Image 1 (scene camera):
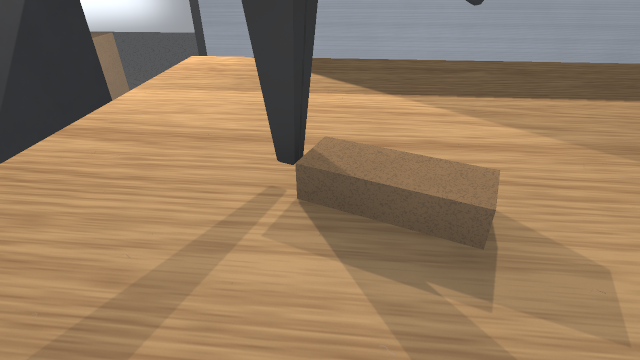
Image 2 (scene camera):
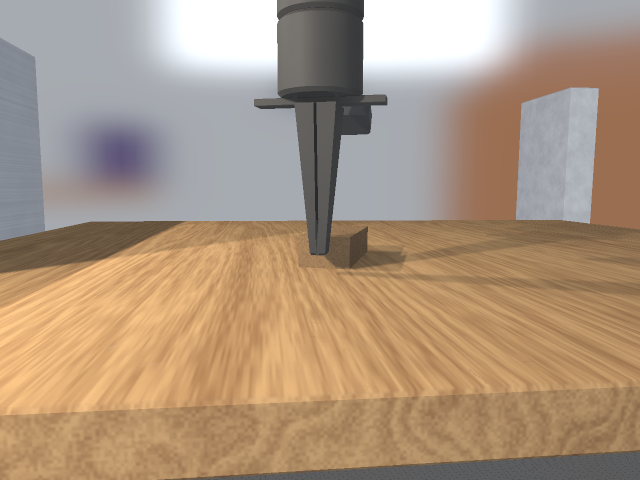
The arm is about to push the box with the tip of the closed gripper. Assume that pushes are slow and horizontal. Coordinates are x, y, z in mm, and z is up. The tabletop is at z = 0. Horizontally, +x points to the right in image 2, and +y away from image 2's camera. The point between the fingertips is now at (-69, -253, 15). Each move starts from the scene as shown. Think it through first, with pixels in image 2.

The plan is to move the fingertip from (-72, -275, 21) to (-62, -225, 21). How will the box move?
Center of mass: (336, 244)
Path: (315, 251) to (327, 244)
The line of the push goes through the center of mass.
That leaves almost no lever to turn it.
Answer: It slides along with almost no turn.

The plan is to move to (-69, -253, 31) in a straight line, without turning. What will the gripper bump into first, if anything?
Path of the gripper's tip: (319, 254) to (319, 235)
Height above the table: 15 mm to 31 mm
Nothing is in the way.
Answer: Nothing
